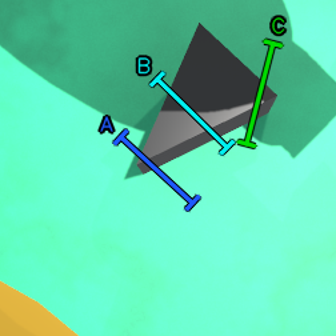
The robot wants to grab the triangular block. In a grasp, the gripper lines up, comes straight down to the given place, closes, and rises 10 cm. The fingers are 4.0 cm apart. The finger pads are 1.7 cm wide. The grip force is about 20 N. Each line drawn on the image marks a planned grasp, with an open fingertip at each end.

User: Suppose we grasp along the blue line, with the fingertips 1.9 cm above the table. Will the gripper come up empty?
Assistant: No.
